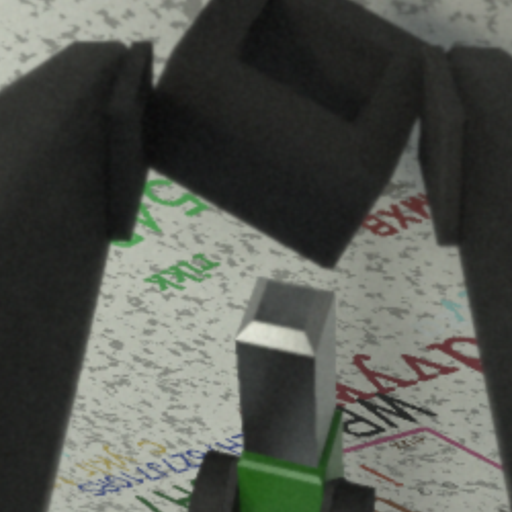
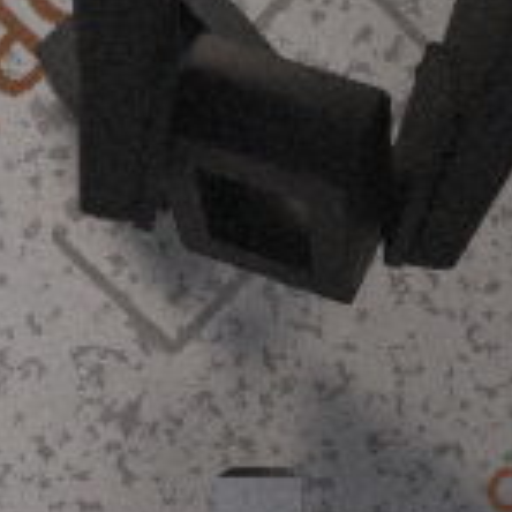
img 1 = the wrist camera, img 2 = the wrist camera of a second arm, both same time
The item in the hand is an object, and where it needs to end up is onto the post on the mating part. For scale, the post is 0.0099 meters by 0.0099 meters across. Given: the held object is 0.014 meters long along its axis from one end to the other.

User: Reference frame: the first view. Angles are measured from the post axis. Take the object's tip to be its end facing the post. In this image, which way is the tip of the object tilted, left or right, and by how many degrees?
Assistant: Left, 24.2 degrees

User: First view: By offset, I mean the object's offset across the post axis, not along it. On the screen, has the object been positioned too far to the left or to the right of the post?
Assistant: It has been positioned too far to the left.

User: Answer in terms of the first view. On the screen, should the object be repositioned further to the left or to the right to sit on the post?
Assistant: It should be repositioned further to the right.

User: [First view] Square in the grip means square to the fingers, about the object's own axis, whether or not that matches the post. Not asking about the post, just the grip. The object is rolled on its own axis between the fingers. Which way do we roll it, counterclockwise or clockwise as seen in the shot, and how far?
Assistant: Counterclockwise, 19.0°

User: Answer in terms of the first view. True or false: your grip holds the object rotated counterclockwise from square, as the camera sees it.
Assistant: False

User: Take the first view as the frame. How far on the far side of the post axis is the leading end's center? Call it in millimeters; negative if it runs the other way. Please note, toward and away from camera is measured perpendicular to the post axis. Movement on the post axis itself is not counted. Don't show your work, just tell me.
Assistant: -2.7

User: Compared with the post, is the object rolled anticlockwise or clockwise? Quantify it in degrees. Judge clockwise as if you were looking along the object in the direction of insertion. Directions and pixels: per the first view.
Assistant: 4.4° clockwise
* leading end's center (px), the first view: (264, 146)
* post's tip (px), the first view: (285, 305)
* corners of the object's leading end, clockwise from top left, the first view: (206, 34), (391, 139), (330, 275), (120, 154)
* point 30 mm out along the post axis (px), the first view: (277, 129)
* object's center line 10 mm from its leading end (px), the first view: (300, 81)
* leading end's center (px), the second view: (255, 222)
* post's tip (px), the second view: (260, 473)
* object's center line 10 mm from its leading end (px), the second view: (288, 156)
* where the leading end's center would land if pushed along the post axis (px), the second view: (253, 467)
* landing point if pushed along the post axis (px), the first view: (273, 324)

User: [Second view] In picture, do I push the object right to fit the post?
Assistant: Yes

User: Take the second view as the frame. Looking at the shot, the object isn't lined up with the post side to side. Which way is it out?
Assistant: Left
